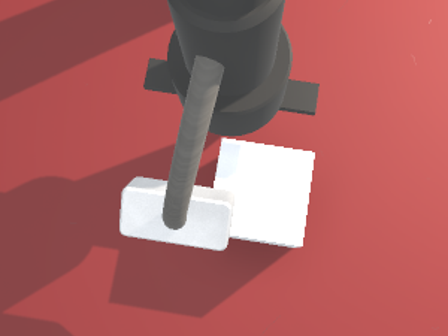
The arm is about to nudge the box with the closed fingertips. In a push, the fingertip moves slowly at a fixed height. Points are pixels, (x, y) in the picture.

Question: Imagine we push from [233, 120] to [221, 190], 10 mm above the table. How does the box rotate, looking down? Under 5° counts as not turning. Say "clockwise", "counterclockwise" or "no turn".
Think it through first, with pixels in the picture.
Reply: In the picture, it goes mostly down.
The center of mass is at [259, 195].
The push's line passes left of the center of mass.
Pushing down, left of the center of mass, turns it counterclockwise.
Answer: counterclockwise
